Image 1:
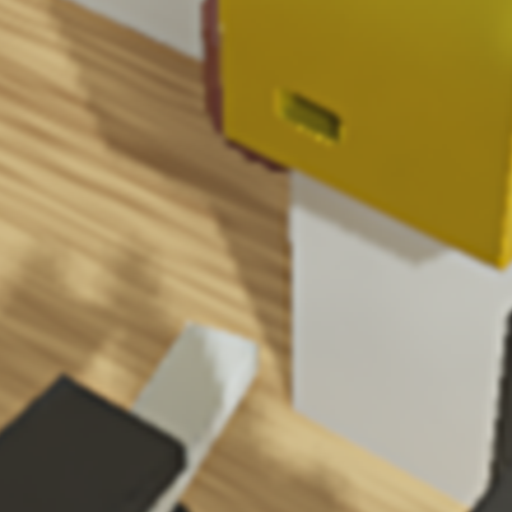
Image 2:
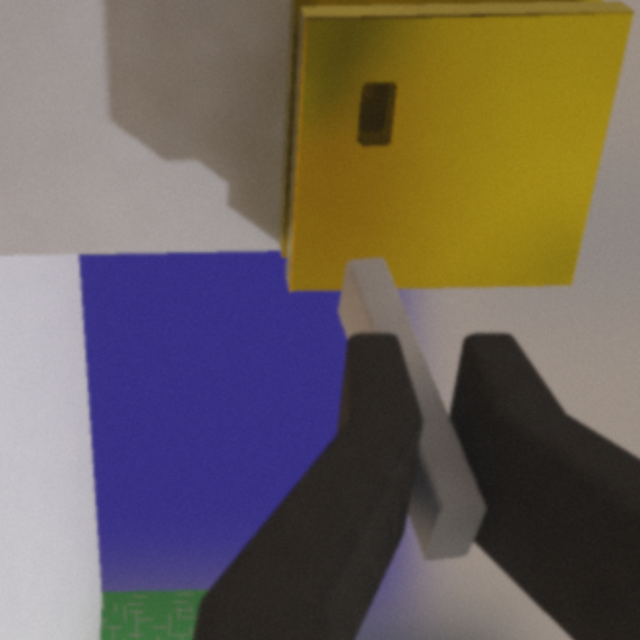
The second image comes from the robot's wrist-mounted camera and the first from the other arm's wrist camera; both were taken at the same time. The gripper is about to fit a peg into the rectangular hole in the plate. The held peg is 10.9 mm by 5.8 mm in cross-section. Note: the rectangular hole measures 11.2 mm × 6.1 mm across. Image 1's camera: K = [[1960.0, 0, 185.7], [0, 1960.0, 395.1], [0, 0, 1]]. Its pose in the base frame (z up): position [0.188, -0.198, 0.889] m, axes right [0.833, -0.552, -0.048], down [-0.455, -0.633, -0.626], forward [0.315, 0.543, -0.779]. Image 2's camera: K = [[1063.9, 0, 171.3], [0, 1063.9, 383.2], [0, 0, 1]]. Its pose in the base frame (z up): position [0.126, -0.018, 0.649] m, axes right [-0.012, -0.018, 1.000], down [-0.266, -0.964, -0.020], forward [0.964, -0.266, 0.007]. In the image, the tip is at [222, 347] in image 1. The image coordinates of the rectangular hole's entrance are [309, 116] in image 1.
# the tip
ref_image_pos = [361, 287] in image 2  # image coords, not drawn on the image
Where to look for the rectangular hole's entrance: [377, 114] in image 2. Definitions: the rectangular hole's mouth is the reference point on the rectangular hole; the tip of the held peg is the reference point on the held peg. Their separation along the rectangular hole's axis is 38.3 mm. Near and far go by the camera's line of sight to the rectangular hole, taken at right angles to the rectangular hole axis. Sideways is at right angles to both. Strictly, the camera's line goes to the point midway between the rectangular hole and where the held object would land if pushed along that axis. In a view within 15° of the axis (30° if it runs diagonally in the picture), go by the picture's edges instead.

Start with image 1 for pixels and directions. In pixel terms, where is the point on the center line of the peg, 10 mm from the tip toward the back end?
[192, 393]

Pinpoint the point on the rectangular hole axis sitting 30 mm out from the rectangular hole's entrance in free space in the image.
[186, 236]

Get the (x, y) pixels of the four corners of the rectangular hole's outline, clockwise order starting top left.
[278, 86], [340, 116], [339, 145], [278, 116]

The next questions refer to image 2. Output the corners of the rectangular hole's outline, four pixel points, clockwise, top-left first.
[362, 82], [398, 82], [391, 145], [356, 146]

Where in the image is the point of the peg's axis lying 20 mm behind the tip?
[398, 385]

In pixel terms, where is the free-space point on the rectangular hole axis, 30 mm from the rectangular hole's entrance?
[412, 186]

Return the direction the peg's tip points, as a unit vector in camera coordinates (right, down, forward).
[-0.13, -0.73, 0.67]

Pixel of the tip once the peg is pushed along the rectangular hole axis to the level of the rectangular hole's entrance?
[325, 181]

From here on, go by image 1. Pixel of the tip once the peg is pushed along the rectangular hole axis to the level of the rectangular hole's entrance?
[375, 187]

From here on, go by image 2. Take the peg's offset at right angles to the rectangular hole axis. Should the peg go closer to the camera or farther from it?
Closer

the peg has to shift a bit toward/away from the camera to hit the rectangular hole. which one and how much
toward, 7.7 mm

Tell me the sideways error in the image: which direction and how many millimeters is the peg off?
Left, 12.3 mm

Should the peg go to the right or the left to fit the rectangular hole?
It should go to the right.

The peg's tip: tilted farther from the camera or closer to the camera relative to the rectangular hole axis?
closer

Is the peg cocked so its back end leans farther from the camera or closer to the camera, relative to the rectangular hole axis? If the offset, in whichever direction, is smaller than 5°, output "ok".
farther

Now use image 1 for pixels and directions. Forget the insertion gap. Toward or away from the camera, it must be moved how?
Toward the camera

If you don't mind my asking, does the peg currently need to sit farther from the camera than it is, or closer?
closer
